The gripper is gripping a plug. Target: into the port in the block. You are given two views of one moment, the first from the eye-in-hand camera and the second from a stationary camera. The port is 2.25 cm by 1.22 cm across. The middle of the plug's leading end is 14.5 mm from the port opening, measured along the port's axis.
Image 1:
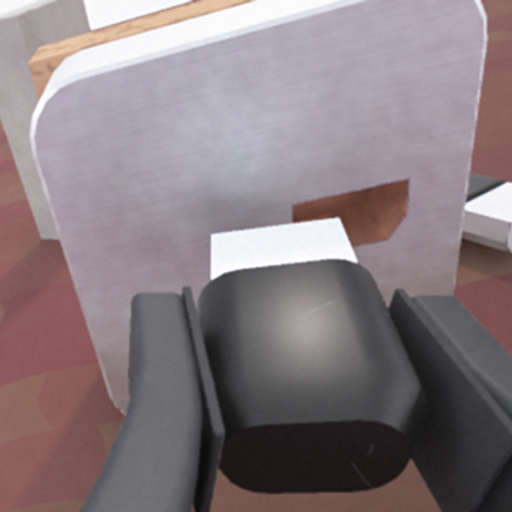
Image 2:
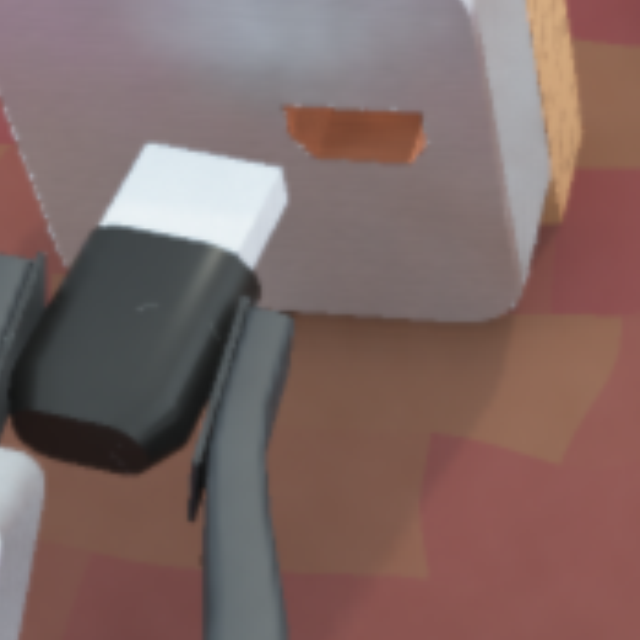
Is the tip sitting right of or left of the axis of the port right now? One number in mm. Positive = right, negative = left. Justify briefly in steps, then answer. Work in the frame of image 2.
Tip at (220,180), port at (356,135)
Gap along the axis ≈ 14.5 mm
Pushed straight in, it lands at (244,113)
Its miss has a component of 113.5 px left
Scale that way ≈ 6.3 px/mm
Offset = 113.5 / 6.3 = 18.0 mm
Answer: -18.0
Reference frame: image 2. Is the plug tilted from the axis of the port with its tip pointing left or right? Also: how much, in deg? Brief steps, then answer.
Tip at (220,180)
50 mm back along its center line: (85,432)
If it were straight, that would be at (129,439)
The difference has a component of 44.5 px left
At about 7.11 px/mm, that's 44.5 / 7.11 = 6.3 mm
Its back end leans asin(6.3 / 50) = 7° that way, so its tip points right
Answer: right, 7 degrees
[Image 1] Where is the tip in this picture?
(274,255)
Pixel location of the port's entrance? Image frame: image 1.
(349,220)
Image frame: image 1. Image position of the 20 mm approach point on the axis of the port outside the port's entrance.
(385,264)
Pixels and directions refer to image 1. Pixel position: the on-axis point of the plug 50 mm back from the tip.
(308,447)
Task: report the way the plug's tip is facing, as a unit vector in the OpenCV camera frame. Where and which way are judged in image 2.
[0.25, -0.71, 0.66]
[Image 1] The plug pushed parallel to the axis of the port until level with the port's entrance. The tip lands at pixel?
(259,224)
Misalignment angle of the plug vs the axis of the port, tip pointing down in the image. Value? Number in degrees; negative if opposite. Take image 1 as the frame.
-1
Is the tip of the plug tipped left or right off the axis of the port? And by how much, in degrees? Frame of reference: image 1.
right, 7 degrees
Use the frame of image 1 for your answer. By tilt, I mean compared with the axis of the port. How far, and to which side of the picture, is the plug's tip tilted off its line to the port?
7° to the right
